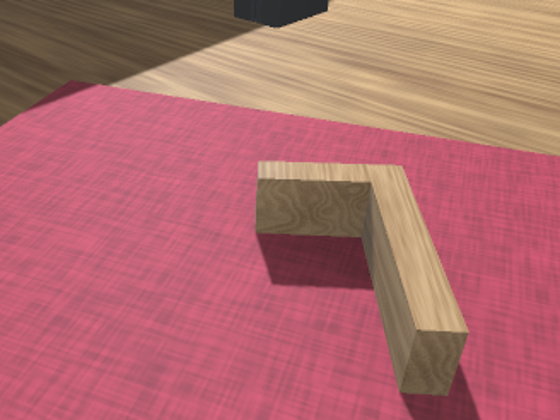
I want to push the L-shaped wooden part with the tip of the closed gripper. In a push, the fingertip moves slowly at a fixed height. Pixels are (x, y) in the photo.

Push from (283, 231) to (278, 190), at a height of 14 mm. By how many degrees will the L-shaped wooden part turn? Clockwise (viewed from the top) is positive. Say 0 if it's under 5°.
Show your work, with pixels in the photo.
In the photo, it goes mostly up.
The center of mass is at (369, 240).
The push's line passes left of the center of mass.
Pushing up, left of the center of mass, turns it clockwise.
Answer: 19
